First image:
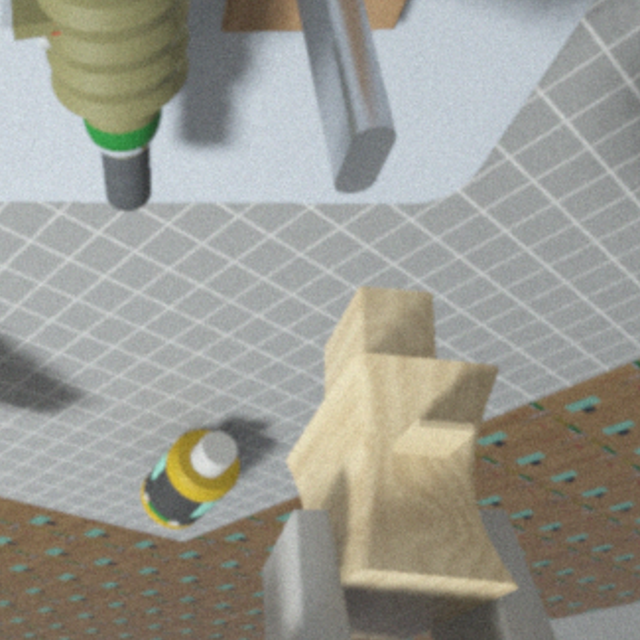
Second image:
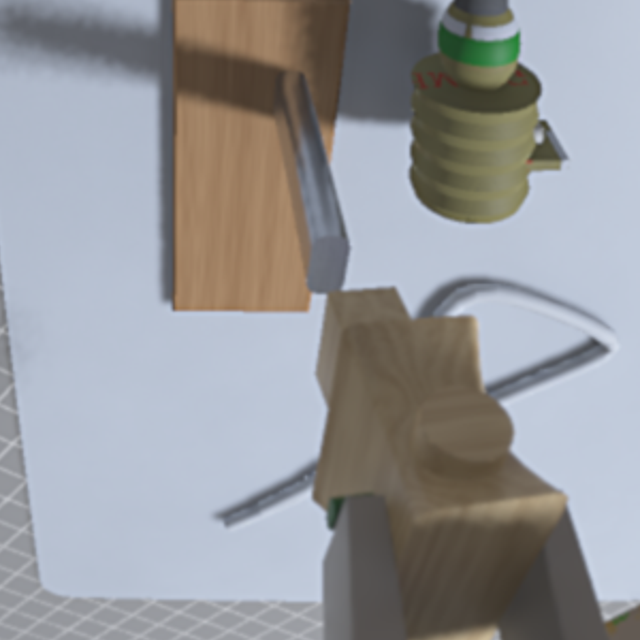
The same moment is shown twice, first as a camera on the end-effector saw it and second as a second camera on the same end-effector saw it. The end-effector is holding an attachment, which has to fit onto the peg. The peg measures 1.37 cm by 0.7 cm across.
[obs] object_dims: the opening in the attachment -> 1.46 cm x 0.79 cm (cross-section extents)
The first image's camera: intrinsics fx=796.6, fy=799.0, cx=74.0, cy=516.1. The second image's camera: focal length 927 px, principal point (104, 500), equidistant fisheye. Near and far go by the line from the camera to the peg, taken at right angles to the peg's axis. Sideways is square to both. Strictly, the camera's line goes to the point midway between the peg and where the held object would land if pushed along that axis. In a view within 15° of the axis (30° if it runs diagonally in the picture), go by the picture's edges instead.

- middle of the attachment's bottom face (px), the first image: (375, 321)
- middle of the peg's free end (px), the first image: (364, 161)
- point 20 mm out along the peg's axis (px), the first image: (387, 263)
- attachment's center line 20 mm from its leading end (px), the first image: (378, 435)
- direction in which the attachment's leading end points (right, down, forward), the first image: [0.10, -0.94, 0.33]
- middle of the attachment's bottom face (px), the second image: (354, 331)
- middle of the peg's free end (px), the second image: (328, 266)
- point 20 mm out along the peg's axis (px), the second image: (344, 345)
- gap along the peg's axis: 25 mm
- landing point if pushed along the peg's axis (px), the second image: (332, 231)
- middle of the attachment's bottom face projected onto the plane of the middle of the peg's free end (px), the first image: (349, 197)

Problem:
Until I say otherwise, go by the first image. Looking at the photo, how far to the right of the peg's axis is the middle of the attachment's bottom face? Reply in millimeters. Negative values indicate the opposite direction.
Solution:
-3

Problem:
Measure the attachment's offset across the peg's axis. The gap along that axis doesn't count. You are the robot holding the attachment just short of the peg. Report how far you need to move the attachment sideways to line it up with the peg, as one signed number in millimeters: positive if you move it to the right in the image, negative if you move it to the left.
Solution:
+3 mm

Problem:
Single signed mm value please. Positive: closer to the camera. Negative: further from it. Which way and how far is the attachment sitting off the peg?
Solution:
-7

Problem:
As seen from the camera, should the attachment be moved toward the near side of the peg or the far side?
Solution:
near

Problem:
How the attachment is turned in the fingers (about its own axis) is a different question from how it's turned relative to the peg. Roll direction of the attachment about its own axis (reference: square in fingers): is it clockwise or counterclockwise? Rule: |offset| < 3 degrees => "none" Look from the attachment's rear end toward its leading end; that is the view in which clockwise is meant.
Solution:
none

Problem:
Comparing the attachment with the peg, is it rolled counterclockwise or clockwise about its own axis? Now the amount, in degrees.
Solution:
1 degree counterclockwise

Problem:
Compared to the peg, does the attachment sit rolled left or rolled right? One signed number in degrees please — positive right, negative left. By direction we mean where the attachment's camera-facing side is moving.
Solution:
-1

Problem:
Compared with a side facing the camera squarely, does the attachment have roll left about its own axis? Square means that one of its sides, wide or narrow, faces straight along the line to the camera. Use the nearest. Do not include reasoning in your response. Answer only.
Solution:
no

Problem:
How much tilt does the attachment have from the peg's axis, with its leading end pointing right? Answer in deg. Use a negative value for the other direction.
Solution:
+8

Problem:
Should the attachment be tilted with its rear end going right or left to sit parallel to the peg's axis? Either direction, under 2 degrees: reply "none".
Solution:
right

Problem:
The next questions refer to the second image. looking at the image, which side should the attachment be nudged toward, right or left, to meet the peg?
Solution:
left

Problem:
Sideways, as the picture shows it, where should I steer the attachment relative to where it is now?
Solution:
Further left
